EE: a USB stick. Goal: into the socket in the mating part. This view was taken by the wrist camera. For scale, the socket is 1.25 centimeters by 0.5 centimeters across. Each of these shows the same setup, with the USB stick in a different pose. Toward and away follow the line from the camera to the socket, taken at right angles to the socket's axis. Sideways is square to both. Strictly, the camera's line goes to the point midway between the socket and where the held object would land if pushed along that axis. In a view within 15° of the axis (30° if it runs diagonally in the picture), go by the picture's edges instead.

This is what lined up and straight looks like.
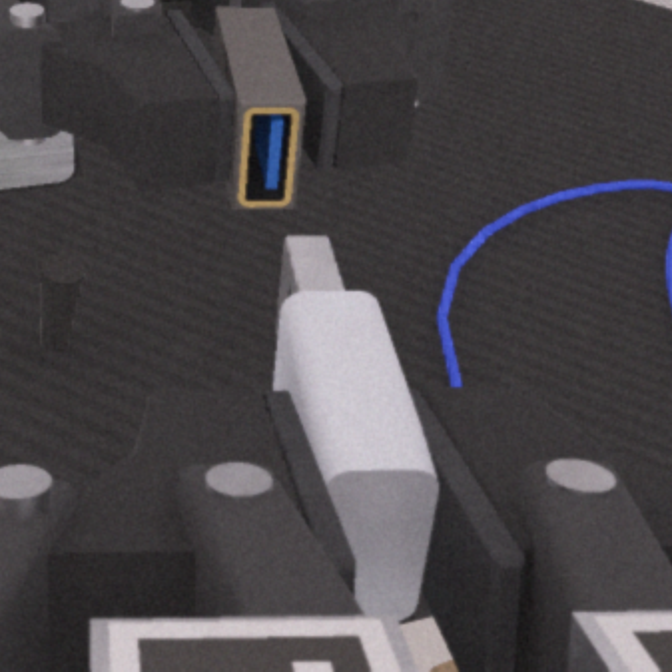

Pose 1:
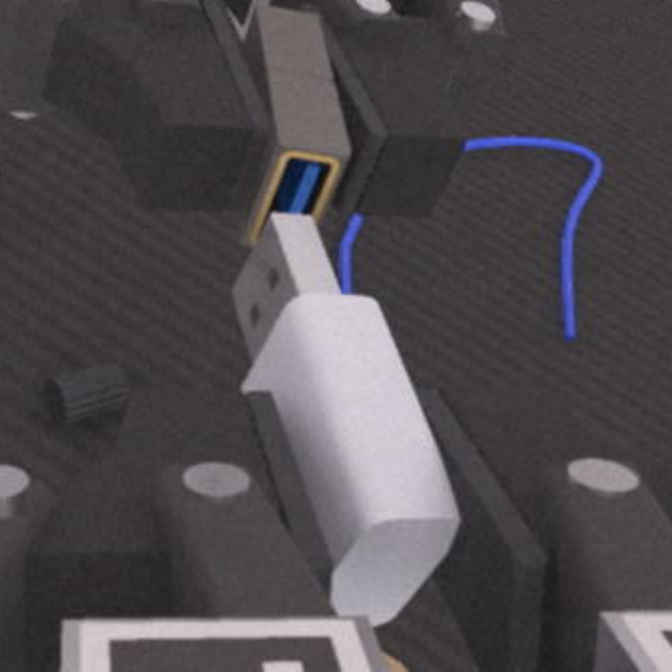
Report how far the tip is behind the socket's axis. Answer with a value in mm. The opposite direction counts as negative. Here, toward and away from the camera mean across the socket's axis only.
-4.0
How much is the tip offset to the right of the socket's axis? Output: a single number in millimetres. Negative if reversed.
-3.2
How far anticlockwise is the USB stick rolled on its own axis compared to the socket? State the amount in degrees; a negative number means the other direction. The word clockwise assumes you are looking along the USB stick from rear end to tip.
-3
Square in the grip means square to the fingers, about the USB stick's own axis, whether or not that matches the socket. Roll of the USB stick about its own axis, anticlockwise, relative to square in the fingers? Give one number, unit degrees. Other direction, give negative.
-15
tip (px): (270, 253)

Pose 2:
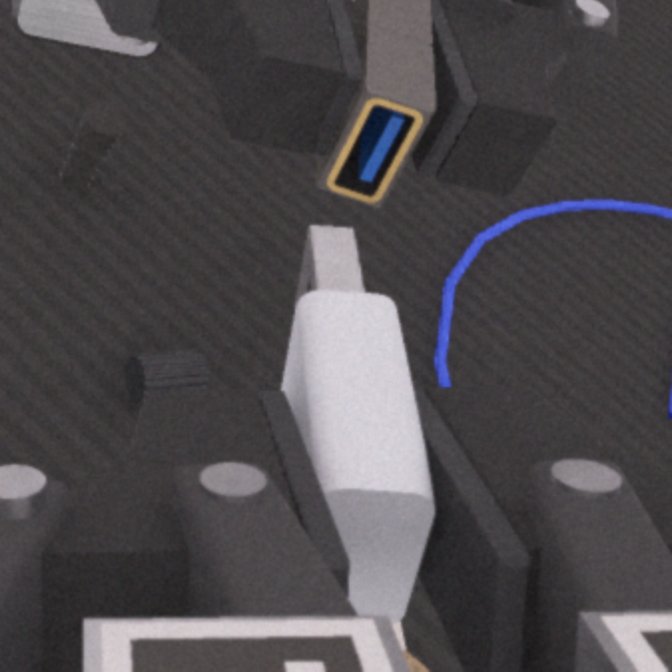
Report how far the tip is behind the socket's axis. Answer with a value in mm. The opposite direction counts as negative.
1.8
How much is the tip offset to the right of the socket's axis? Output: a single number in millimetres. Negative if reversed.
-4.8
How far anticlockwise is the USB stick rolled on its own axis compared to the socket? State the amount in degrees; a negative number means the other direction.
13
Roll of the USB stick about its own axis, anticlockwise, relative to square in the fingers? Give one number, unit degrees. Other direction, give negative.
-2
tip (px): (322, 270)

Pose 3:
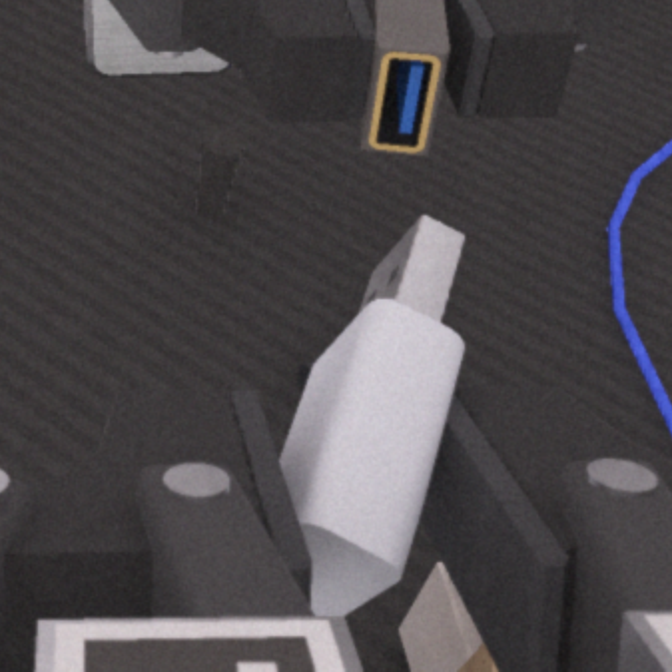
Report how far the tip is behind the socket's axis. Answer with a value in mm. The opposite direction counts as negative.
-1.5
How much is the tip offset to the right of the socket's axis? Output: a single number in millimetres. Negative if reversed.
0.4
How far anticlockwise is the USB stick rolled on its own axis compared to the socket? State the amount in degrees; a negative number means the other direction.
-18
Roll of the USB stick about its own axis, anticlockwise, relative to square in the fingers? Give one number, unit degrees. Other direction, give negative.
-14
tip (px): (417, 253)

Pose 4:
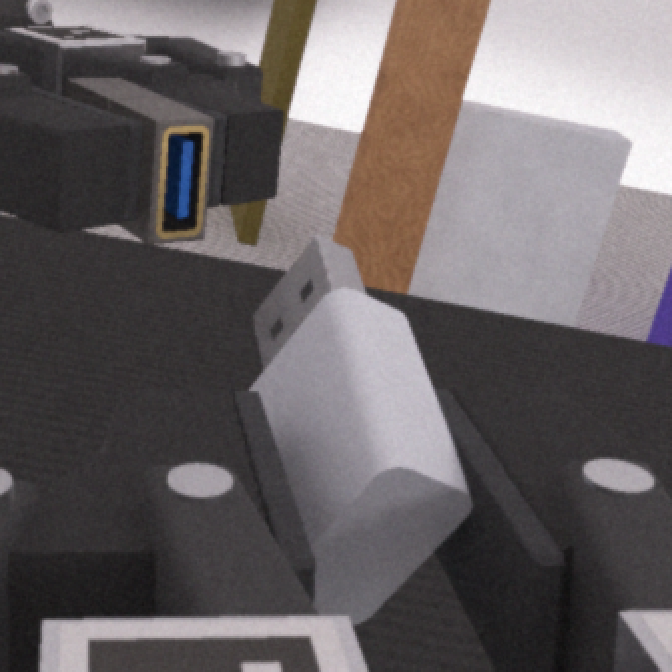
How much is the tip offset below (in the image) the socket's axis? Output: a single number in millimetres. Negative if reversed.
3.3
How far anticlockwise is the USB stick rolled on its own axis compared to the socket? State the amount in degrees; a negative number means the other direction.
-22
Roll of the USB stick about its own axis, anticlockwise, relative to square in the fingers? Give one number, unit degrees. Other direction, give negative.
-29
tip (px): (301, 283)

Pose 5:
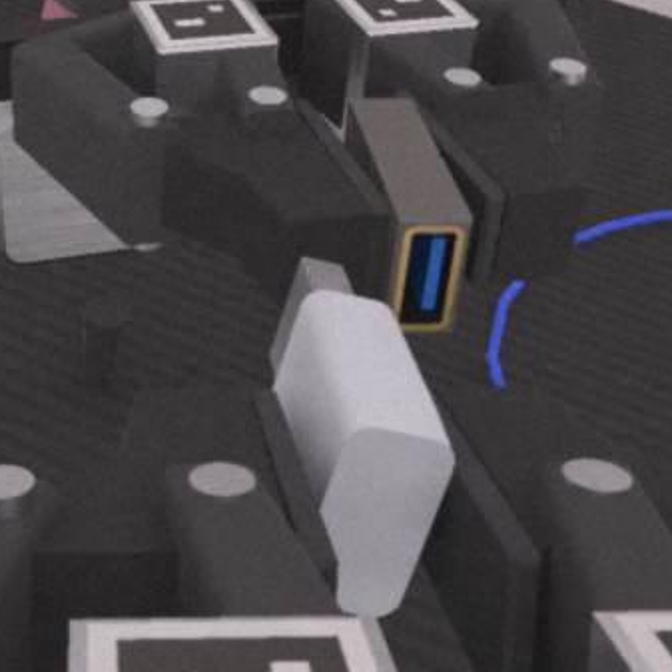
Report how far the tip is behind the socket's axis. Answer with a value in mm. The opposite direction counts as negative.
-6.1
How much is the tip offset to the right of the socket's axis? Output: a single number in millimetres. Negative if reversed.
-13.3
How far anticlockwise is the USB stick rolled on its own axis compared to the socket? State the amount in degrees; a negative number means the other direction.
-13
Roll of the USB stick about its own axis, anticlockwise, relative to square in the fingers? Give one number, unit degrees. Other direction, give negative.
-14
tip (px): (305, 310)

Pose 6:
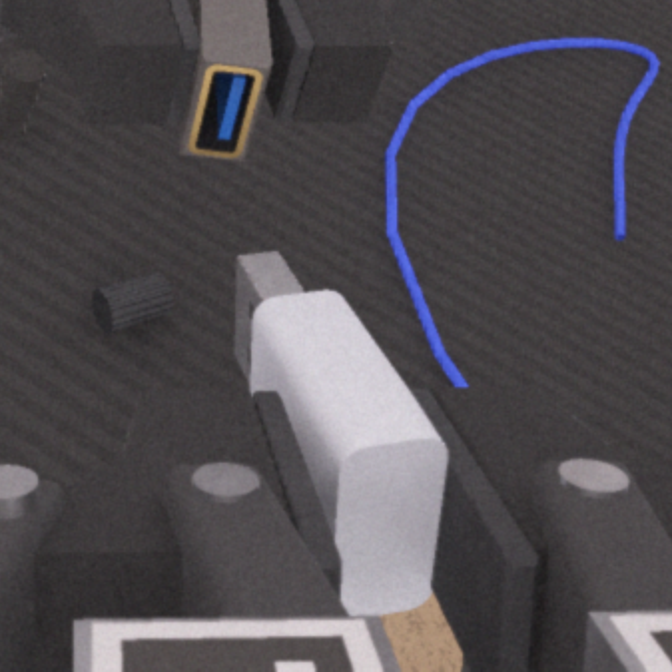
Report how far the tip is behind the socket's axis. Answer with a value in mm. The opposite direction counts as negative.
4.4
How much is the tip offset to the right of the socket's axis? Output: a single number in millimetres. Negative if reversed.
2.2
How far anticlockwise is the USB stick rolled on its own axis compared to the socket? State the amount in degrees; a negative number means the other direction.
7
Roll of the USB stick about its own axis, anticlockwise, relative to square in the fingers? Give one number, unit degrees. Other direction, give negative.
1
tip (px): (255, 303)

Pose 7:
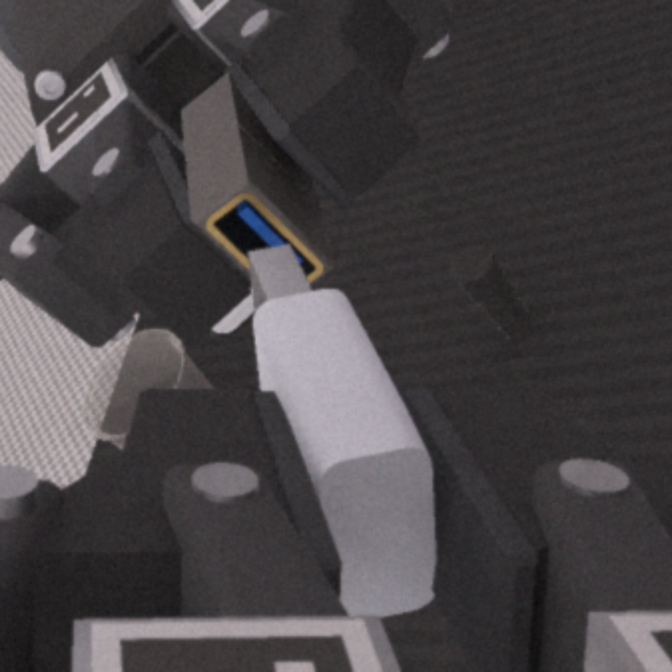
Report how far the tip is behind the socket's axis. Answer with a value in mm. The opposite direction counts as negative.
-0.1
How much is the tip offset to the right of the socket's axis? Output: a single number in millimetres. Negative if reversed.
0.0
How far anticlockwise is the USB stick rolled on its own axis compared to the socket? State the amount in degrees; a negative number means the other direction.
-35
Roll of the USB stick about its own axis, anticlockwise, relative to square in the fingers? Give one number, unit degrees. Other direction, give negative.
9
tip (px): (273, 295)
